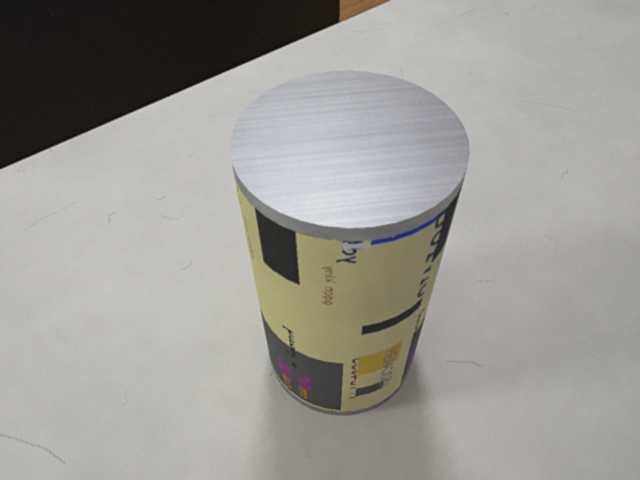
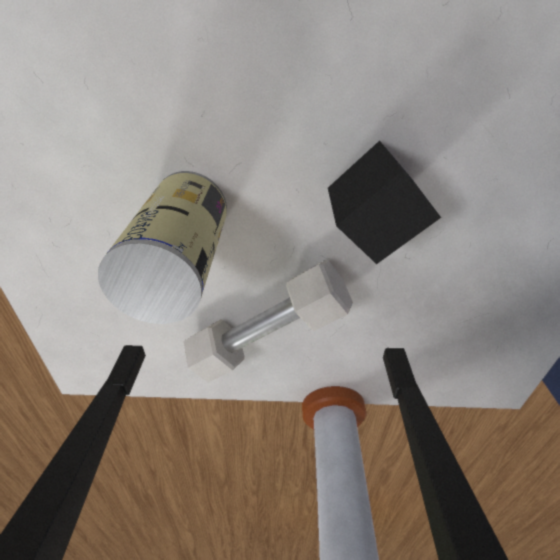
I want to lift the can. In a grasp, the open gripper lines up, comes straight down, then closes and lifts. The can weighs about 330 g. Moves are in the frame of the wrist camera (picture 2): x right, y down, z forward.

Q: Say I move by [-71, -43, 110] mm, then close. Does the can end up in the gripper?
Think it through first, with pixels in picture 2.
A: Open fingertips: [106, 262] and [244, 263]
Their height above the table: 85 mm
Way in: clear.
The fingers overlap it by 37 mm from their tips.
Width at the pads: 65 mm
Once gripped, the pads press on it about 5° from head-on.
Weight: about 330 g
Center of mass: [174, 239], 7 mm horizontally from the middle of where it's gripped
The pads can hold that.
Answer: Yes.

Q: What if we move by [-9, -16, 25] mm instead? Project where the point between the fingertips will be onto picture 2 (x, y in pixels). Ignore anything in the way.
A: [248, 309]

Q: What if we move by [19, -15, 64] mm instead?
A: [299, 305]

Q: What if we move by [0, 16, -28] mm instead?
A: [259, 412]

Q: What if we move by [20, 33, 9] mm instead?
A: [307, 419]
